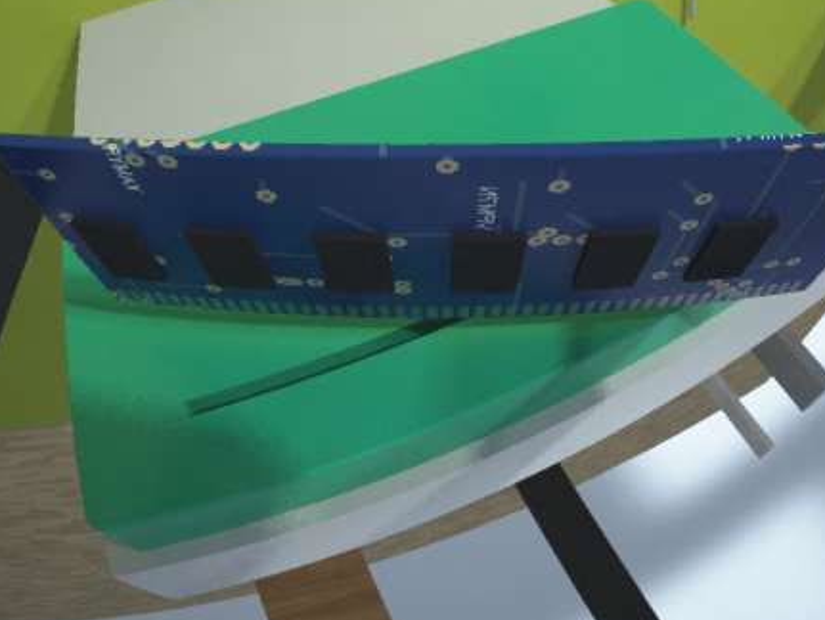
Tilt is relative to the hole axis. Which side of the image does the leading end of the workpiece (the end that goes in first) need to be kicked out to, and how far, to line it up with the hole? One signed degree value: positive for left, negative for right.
-4°
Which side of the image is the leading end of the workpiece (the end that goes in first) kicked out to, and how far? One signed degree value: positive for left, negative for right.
4°
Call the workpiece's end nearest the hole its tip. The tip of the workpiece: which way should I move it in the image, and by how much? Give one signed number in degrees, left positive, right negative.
-4°
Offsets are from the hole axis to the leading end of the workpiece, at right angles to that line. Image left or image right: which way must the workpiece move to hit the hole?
Image right
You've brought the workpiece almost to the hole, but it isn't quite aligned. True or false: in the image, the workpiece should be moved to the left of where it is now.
False
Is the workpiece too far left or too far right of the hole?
left
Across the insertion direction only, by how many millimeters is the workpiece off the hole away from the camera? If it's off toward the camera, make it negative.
-7 mm
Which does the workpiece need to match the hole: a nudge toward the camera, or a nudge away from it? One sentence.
It needs a nudge away from the camera.
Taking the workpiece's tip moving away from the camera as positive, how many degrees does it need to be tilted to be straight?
-8°
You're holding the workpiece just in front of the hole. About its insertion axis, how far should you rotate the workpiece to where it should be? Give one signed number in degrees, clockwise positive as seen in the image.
-24°
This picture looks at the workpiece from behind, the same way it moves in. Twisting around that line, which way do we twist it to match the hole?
Counterclockwise.
